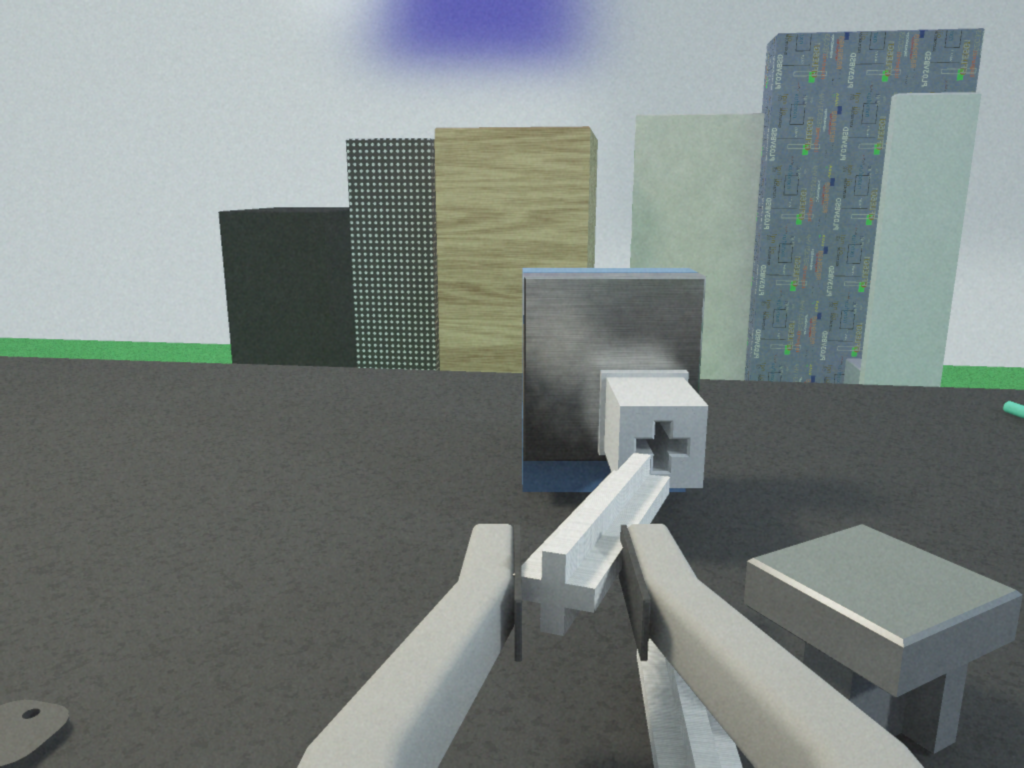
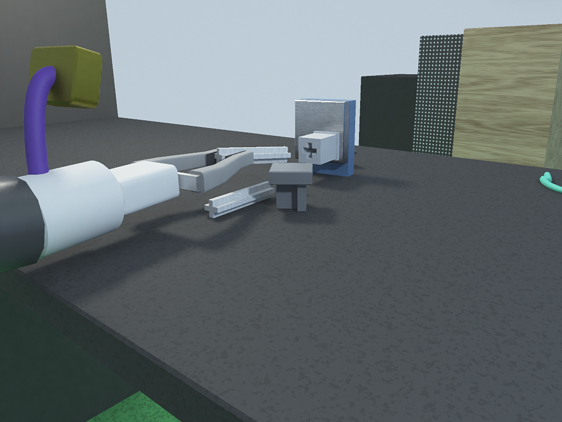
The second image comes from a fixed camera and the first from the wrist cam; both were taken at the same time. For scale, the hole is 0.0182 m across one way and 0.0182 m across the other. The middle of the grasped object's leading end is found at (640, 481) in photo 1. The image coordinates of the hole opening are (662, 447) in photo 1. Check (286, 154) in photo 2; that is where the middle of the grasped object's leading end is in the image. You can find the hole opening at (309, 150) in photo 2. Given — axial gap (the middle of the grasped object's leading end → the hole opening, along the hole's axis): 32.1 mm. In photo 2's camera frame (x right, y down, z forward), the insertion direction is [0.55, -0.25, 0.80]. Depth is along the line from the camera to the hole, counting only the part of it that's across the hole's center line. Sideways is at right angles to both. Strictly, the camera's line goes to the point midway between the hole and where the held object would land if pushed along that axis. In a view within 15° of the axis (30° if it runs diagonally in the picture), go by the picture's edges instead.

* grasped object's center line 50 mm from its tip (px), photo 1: (601, 531)
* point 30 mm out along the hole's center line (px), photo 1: (679, 478)
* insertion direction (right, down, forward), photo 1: [0.00, -0.25, 0.97]
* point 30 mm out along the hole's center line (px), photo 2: (296, 154)
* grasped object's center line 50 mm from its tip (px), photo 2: (250, 155)
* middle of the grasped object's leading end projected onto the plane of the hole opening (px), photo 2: (300, 150)
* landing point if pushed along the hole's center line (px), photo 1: (626, 448)
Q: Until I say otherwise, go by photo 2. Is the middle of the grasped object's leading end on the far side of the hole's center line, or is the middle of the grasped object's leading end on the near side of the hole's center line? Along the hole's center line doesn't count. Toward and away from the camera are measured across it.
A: far side
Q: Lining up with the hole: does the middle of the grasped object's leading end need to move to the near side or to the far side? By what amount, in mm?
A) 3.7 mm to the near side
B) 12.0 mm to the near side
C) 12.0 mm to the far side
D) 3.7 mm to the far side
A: B
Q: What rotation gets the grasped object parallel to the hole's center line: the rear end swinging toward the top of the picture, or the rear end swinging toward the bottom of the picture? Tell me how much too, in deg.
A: down, 12 degrees
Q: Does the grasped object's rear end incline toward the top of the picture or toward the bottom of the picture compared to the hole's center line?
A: up
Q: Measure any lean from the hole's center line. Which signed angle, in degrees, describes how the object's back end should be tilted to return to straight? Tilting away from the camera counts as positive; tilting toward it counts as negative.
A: -18°
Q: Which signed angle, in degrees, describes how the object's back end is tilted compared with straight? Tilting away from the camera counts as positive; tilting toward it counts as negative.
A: +18°
